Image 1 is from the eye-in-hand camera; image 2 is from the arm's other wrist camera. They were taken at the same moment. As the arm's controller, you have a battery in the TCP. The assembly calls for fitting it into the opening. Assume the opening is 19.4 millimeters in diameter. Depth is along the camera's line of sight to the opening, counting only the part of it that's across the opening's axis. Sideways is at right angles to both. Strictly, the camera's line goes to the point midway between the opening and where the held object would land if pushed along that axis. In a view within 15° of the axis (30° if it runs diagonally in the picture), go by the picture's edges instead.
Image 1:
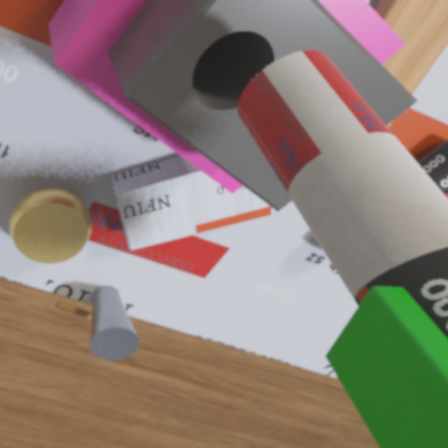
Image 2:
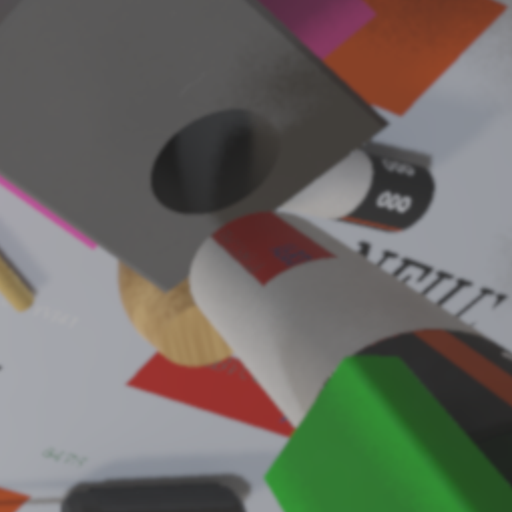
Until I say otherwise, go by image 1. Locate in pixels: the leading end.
(281, 89)
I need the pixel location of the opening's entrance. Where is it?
(232, 72)
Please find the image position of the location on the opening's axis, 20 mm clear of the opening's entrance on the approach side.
(261, 103)
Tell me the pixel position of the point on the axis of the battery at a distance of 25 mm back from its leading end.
(345, 177)
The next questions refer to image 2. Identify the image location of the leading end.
(259, 272)
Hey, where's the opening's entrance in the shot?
(213, 164)
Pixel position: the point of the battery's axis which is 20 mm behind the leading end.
(313, 320)
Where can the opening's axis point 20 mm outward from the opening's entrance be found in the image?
(270, 233)
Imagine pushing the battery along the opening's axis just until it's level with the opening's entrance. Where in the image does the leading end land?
(195, 187)
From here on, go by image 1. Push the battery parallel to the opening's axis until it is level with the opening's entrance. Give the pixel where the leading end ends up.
(243, 53)
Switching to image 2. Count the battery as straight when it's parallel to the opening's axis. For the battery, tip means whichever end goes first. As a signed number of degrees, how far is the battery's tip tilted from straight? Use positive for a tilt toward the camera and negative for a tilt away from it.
-21°
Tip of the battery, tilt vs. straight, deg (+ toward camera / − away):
-21°
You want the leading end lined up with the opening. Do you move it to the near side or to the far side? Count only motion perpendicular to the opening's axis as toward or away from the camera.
Near side
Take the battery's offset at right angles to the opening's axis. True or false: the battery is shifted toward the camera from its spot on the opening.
False
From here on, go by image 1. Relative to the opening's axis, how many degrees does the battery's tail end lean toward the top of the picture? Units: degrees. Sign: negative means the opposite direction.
-17
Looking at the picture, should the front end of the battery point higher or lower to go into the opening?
lower
